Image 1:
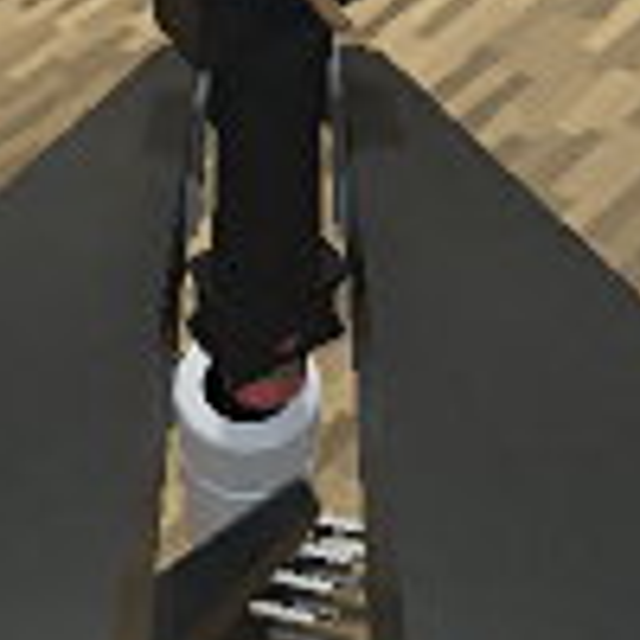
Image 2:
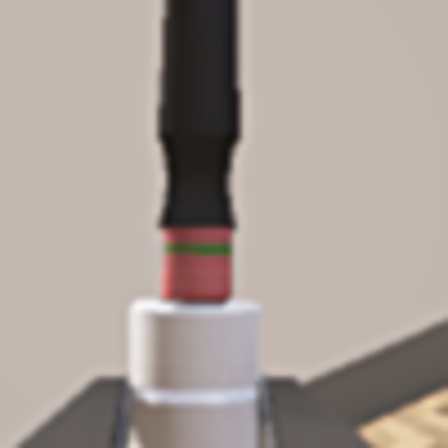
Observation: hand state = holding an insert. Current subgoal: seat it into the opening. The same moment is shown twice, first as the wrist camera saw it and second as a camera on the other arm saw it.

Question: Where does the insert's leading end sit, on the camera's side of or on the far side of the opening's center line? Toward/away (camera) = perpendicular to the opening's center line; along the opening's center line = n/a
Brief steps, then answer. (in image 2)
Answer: Image 2: leading end at (197, 300), opening at (196, 304)
Image 1: leading end at (264, 374), opening at (247, 385)
Let g be the gap along the axis, d the offset away from image 2's camera, and s the offset to the right in image 2
s ≈ 0.1 mm
In image 2 it looks 0.5 mm out along the axis: 1.0 g + 0.05 d = 0.5
In image 1 it looks 1.7 mm across the axis (right is positive): 0.85 d + 0.53 s = 1.7
Solving: g = 0.4 mm, d = 1.9 mm
So: far side
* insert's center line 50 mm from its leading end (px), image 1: (269, 35)
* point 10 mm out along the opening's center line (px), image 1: (246, 330)
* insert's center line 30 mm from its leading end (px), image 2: (200, 48)
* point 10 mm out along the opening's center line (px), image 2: (196, 218)
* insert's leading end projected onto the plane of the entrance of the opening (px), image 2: (197, 303)
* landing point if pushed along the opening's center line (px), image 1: (264, 376)
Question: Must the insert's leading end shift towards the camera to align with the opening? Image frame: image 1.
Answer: yes
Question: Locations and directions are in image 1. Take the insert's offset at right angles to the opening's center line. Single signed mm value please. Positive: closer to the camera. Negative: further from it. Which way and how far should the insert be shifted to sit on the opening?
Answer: 1.0
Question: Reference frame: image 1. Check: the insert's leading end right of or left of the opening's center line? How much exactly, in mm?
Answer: right, 1.7 mm
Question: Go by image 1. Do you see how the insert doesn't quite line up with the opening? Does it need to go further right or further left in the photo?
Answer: It needs to go further left.
